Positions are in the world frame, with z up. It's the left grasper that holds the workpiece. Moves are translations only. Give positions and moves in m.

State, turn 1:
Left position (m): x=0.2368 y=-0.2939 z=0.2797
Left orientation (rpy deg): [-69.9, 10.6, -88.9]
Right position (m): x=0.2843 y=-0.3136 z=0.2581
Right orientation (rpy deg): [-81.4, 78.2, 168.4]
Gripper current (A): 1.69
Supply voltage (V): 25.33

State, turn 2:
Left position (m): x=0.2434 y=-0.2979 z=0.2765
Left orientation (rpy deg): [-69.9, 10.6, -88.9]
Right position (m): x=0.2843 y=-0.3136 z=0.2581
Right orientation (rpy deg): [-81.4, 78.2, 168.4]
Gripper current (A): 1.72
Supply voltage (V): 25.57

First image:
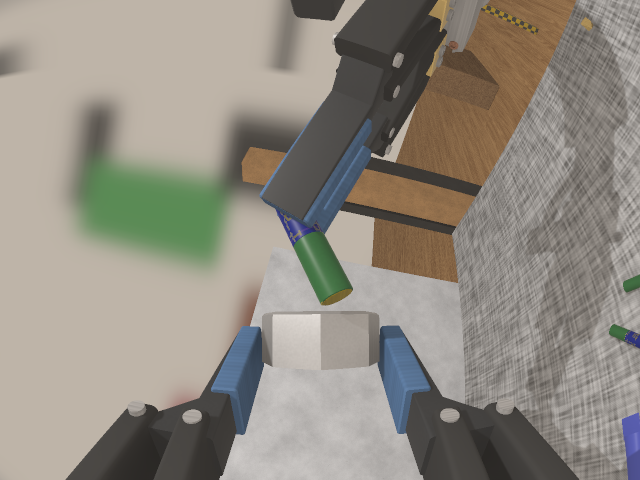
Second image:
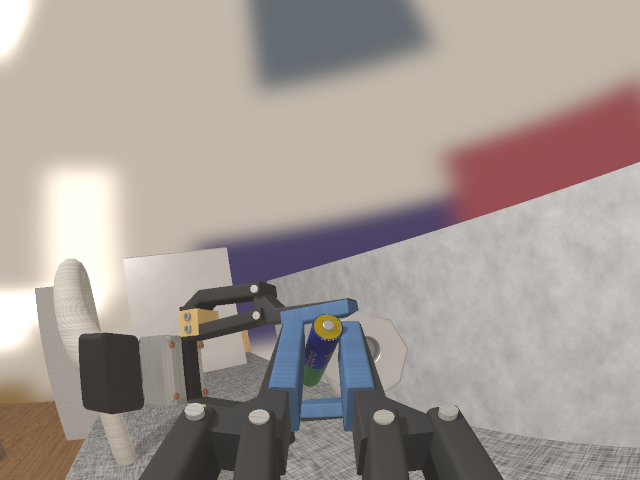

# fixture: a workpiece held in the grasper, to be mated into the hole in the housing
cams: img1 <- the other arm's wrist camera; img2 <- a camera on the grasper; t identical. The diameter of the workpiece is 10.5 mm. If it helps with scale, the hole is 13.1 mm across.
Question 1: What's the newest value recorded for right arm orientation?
[-81.4, 78.2, 168.4]

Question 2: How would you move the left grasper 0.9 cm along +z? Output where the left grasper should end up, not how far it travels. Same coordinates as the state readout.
x=0.2434 y=-0.2979 z=0.2855
